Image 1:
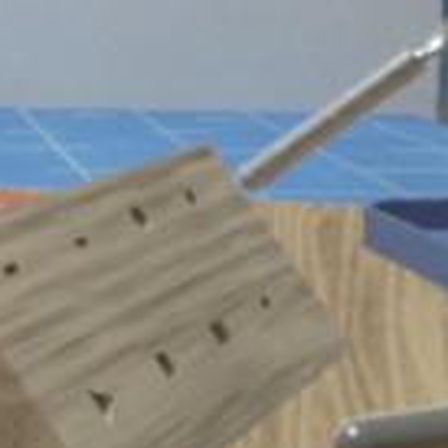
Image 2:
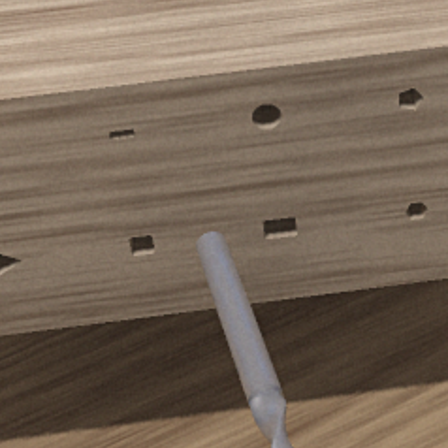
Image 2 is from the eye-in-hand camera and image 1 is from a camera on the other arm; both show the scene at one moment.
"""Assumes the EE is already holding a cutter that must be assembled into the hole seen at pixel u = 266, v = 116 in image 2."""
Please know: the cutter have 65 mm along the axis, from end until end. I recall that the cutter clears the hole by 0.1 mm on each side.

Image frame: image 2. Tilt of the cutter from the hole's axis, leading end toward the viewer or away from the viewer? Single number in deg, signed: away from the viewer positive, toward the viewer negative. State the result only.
0
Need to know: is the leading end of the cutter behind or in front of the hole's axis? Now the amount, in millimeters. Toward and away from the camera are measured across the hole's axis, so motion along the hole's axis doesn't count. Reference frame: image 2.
6.3 mm behind
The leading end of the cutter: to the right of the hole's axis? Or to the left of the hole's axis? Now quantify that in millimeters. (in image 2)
8.8 mm left
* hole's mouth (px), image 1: (140, 218)
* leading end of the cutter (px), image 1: (243, 183)
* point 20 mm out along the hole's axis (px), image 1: (245, 136)
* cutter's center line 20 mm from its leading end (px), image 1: (363, 97)
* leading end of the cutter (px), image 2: (210, 242)
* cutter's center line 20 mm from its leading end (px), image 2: (246, 345)
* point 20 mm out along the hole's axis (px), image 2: (276, 201)
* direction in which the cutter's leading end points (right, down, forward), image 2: [-0.29, -0.44, 0.85]
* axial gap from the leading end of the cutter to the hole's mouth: 19.0 mm
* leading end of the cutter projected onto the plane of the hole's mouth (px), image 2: (207, 159)
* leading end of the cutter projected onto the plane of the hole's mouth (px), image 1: (139, 263)
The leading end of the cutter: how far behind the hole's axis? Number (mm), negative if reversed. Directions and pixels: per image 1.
-9.7
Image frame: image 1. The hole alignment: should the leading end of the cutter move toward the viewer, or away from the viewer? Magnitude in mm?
9.7 mm away
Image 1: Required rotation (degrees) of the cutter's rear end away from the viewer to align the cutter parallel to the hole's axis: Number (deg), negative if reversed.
-11
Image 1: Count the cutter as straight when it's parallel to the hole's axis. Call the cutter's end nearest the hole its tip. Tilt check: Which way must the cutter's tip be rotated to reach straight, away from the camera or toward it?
The tip must be rotated 11° away from the camera.
